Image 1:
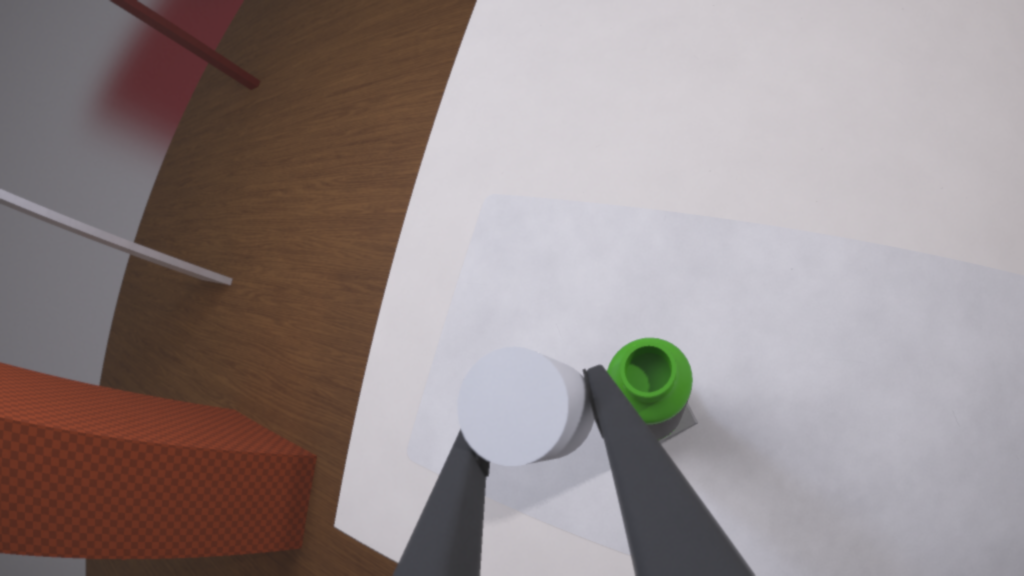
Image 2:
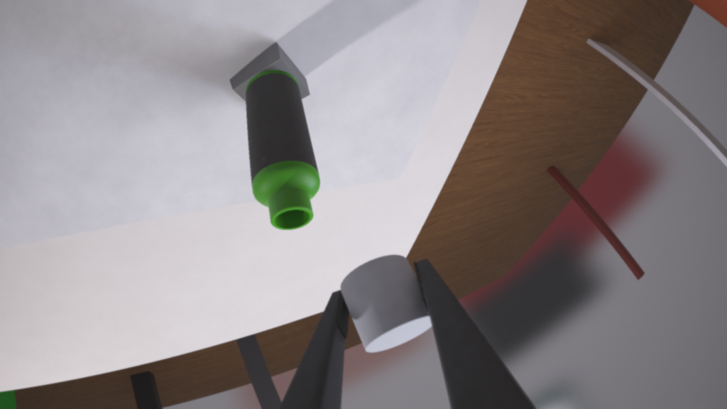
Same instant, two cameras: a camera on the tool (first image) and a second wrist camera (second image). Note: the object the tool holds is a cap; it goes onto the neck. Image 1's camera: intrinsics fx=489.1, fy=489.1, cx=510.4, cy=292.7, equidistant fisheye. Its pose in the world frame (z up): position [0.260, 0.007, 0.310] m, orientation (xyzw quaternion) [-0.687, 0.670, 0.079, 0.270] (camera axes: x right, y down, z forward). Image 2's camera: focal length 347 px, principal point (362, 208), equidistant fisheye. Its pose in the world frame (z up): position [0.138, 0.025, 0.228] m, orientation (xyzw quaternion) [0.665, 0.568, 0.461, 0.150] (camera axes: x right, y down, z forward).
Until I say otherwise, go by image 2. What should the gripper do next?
Swing the cap's tail end 7° left and 6° farther from the camera, pivoting on its leading end. Move the cap 30.4 mm left and 21.5 mm farther from the camera. Then push it straight on.
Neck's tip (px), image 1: (648, 368)
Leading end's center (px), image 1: (546, 410)
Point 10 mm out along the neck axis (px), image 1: (647, 362)
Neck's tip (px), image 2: (292, 219)
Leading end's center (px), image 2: (374, 275)
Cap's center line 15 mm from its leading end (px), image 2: (389, 307)
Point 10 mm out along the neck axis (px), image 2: (295, 236)
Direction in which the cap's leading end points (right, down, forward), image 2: [-0.37, -0.74, 0.57]
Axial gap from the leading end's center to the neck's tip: 47.2 mm
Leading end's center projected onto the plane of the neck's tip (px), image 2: (346, 182)
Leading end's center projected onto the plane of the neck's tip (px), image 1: (572, 428)

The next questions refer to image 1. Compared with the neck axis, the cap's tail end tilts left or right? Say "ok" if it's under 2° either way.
Left

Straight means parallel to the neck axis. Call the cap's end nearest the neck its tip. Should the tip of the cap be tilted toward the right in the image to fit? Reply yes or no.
no
